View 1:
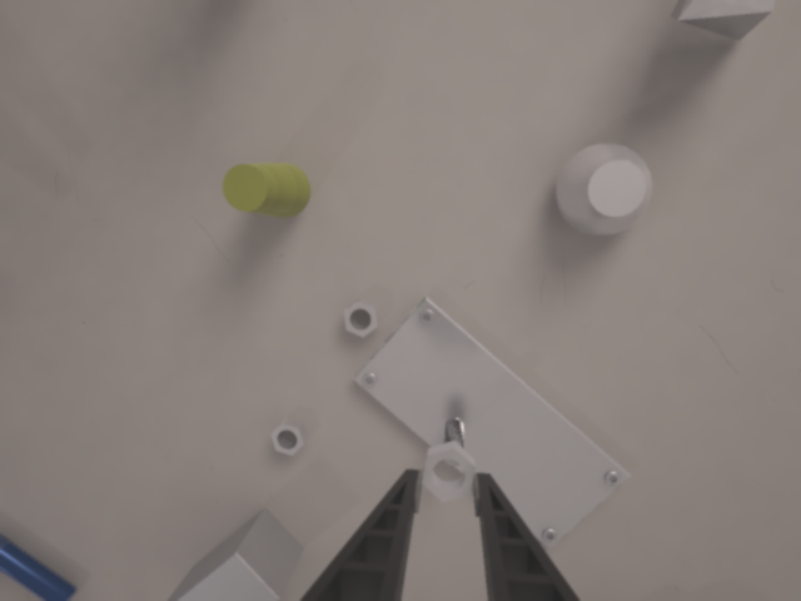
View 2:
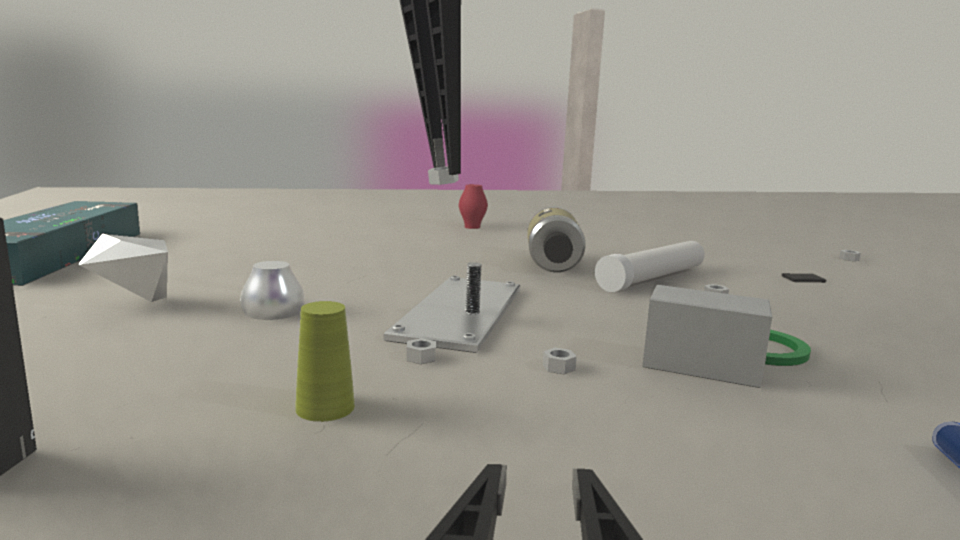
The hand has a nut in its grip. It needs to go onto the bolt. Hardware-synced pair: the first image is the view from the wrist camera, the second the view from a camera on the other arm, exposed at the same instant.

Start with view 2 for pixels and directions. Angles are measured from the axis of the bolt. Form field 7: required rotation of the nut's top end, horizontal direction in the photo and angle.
Right, 8°
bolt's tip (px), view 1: (452, 456)
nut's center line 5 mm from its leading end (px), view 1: (448, 472)
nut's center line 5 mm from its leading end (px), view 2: (443, 172)
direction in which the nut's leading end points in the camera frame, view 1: [0.10, -0.05, 0.99]
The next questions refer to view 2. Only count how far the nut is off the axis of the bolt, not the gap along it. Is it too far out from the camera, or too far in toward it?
Too far in toward the camera, 8 mm.
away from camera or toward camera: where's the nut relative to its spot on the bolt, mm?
toward camera, 8 mm
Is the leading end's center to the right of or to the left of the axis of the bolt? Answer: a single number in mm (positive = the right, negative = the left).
-17
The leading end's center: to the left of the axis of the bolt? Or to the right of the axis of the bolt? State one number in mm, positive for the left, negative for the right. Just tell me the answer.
+17
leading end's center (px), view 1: (448, 466)
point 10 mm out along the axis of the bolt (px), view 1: (452, 470)
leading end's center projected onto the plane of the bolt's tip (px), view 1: (453, 407)
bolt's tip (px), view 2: (474, 263)
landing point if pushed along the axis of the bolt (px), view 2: (442, 266)
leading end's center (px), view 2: (444, 182)
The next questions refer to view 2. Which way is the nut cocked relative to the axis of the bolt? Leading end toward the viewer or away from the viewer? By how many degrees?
away, 2 deg
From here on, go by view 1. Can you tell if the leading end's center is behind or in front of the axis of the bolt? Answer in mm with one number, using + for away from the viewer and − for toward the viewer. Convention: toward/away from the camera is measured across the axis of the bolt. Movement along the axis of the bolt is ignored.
-18
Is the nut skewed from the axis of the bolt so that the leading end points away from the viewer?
yes
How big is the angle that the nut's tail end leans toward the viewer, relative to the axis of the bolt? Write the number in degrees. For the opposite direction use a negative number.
+8
